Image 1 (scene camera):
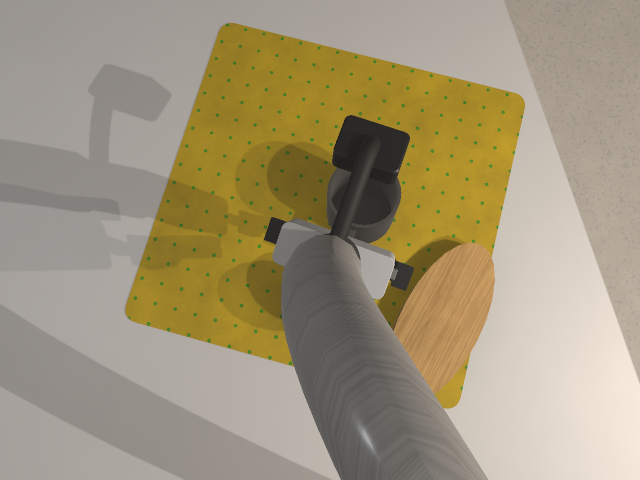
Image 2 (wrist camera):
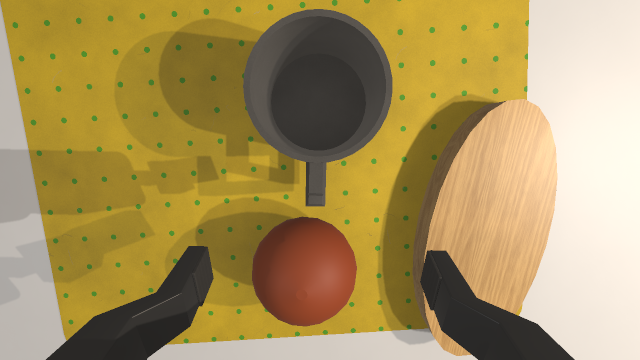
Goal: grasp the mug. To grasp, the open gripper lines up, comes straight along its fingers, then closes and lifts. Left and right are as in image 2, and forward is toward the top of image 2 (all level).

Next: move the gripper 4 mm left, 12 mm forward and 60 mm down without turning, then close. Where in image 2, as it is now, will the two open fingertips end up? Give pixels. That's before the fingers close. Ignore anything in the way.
[238, 202] and [384, 205]

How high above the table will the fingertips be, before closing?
69 mm

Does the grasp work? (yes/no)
no

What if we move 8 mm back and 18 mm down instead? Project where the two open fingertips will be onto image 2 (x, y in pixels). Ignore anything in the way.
[225, 264] and [409, 267]

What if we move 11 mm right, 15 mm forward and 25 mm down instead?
[249, 211] and [430, 214]
